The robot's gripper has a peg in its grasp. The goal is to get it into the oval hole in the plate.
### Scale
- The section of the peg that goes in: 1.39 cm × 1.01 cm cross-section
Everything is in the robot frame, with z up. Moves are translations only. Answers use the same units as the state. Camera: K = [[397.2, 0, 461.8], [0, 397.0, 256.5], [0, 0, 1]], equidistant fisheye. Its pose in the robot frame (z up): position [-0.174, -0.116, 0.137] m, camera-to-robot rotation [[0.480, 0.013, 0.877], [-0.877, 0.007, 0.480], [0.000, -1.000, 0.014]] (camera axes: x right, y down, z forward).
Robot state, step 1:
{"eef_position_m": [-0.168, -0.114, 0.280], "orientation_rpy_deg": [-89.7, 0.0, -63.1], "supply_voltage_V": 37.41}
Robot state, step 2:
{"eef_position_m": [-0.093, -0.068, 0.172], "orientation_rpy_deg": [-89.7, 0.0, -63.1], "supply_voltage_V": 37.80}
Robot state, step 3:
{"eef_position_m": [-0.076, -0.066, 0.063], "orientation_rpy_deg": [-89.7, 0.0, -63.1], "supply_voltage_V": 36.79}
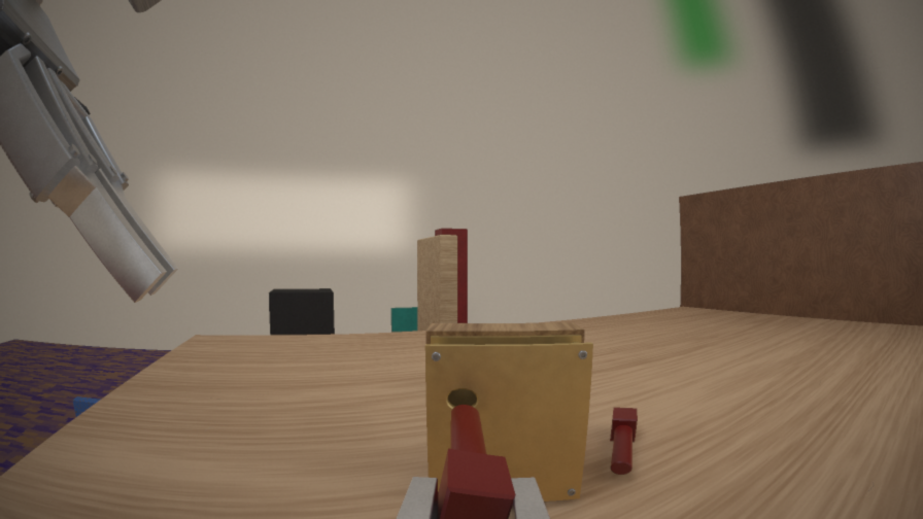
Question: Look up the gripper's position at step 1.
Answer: [-0.168, -0.114, 0.280]
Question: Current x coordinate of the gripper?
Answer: -0.076
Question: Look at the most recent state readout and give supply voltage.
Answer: 36.79 V
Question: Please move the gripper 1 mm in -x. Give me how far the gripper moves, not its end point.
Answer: [-0.001, 0.000, 0.000]
